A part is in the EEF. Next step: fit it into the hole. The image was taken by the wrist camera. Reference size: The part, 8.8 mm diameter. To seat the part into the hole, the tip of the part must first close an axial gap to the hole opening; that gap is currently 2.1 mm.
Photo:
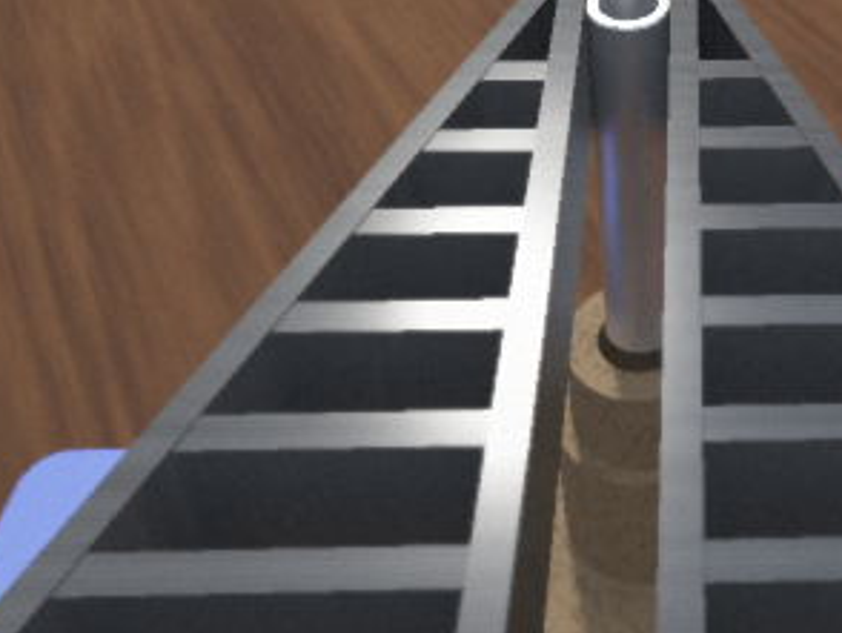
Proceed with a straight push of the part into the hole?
Yes. It's lined up and straight, so slide it straight in.
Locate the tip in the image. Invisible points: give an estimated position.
[641, 324]
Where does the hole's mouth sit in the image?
[641, 337]
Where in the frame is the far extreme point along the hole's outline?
[639, 304]
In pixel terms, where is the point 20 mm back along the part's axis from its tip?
[636, 204]
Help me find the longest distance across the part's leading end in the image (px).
72 px
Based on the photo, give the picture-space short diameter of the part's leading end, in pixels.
55 px
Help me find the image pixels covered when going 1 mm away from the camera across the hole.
6.4
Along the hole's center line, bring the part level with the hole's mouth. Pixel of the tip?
[641, 336]
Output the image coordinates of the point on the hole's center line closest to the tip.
[640, 325]
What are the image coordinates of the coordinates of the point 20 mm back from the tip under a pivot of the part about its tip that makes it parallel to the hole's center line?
[636, 204]
